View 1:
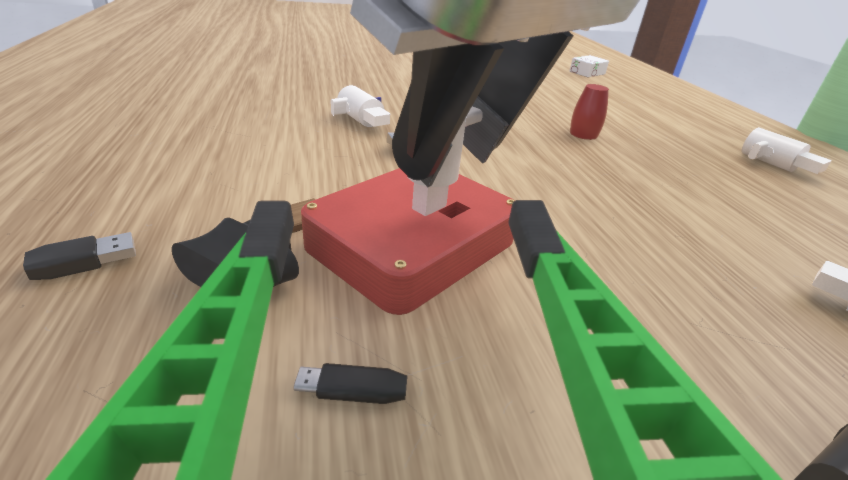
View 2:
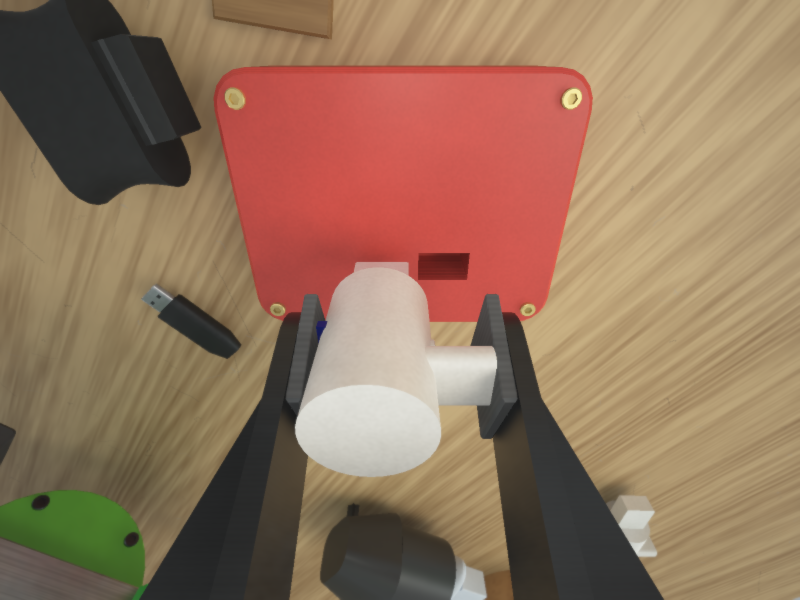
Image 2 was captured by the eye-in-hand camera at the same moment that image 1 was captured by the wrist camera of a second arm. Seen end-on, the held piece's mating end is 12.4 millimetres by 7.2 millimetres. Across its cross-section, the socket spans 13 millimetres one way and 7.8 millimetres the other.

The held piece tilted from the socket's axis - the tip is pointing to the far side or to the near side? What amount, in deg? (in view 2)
0 deg
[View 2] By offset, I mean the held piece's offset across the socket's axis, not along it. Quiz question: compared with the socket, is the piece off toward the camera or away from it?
Toward it
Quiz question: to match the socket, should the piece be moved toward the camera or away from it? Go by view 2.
Away from it
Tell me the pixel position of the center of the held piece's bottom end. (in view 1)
(429, 207)
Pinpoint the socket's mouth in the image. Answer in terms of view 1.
(454, 209)
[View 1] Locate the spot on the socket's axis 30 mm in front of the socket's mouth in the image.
(463, 143)
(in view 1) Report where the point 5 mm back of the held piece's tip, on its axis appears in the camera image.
(430, 196)
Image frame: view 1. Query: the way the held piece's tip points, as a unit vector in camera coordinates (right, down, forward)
[-0.08, 0.82, 0.56]
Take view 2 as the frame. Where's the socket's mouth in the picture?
(443, 266)
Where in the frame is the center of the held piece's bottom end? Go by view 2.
(382, 274)
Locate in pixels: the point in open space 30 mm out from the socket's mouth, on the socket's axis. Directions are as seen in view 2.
(457, 339)
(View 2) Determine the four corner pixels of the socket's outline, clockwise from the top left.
(418, 253), (469, 253), (467, 279), (417, 279)
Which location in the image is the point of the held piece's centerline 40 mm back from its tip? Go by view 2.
(371, 400)
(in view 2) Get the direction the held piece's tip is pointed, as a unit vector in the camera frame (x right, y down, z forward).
[0.00, -0.52, 0.85]
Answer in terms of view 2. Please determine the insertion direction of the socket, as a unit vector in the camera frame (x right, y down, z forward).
[0.00, -0.52, 0.85]
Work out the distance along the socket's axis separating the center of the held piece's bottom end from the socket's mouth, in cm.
0.62 cm
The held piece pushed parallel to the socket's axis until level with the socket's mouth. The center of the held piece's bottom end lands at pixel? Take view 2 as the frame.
(383, 263)
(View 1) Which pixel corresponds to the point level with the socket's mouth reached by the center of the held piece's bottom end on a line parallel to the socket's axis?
(428, 220)
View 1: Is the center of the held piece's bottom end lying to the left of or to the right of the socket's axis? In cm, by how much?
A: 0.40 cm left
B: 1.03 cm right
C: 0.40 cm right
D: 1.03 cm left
D
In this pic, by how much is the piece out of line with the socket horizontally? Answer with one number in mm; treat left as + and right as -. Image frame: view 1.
+10.3 mm
